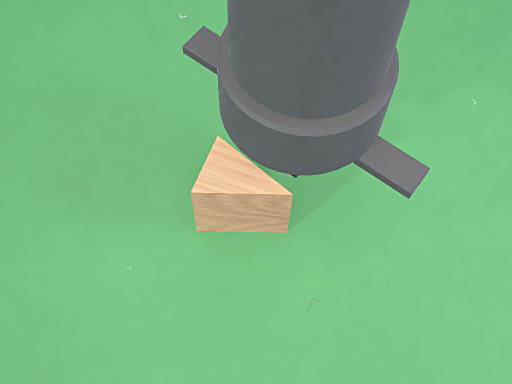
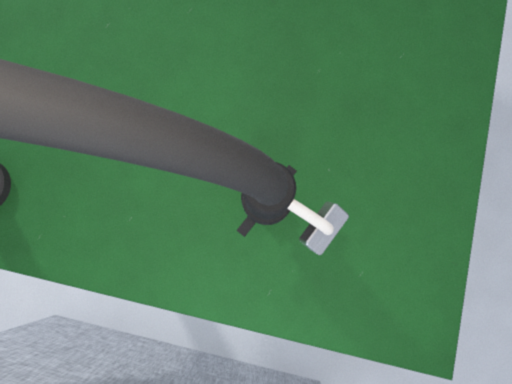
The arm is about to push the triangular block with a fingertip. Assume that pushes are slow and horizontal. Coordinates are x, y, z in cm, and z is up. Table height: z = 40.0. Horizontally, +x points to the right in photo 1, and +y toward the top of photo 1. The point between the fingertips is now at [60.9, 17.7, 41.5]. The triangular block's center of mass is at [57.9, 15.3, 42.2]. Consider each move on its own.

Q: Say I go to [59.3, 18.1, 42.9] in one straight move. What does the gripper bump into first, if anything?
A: Nothing

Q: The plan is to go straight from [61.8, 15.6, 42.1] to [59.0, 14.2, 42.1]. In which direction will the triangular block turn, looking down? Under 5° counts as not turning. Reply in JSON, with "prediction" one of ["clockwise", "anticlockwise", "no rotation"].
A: {"prediction": "clockwise"}

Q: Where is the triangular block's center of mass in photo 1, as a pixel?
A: [234, 194]

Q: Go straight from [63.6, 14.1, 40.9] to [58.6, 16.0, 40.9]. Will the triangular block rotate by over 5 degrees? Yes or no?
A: No

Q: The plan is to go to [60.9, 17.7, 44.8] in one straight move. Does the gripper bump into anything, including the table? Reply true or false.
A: false

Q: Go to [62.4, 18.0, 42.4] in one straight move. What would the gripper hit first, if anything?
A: Nothing

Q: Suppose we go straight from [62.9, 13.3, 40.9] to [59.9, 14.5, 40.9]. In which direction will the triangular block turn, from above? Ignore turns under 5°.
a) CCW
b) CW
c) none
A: c
